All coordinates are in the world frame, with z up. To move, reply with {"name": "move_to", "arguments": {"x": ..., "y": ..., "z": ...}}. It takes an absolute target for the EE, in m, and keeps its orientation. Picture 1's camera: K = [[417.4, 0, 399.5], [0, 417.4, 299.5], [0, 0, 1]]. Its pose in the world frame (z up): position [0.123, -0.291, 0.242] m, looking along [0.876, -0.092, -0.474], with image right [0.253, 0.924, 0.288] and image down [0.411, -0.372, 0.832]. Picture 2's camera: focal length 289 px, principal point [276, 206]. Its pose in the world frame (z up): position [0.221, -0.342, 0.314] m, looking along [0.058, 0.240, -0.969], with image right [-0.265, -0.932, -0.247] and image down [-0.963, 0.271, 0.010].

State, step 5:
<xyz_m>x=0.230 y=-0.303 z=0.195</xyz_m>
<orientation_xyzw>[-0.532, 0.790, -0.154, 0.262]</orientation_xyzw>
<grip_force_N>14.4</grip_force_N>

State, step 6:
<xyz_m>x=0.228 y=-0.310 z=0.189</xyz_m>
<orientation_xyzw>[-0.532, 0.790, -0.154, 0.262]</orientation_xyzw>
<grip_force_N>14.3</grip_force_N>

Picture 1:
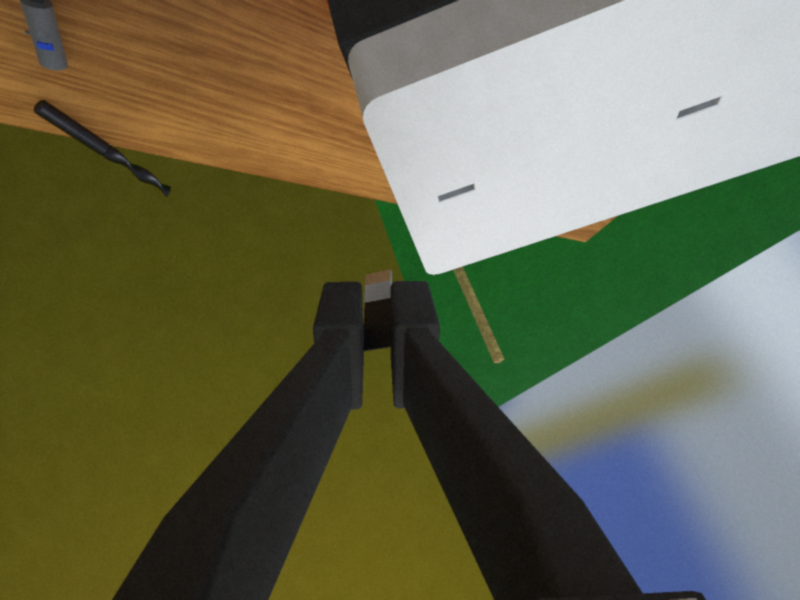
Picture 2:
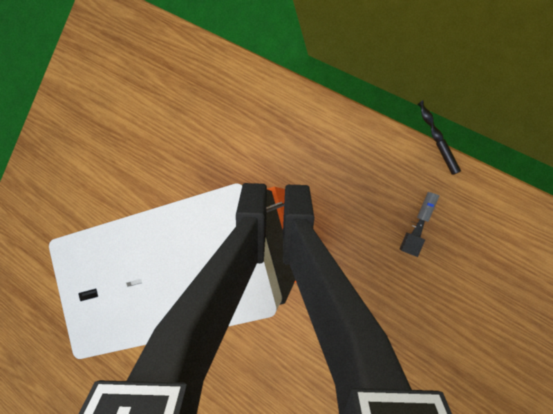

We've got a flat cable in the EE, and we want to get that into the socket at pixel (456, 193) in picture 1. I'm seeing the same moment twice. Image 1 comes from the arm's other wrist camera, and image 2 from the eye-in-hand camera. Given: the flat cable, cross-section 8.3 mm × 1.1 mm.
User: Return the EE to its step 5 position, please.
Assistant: {"name": "move_to", "arguments": {"x": 0.230, "y": -0.303, "z": 0.195}}
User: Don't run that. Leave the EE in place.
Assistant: {"name": "move_to", "arguments": {"x": 0.228, "y": -0.310, "z": 0.189}}
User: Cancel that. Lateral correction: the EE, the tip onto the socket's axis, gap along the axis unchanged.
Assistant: {"name": "move_to", "arguments": {"x": 0.208, "y": -0.282, "z": 0.191}}
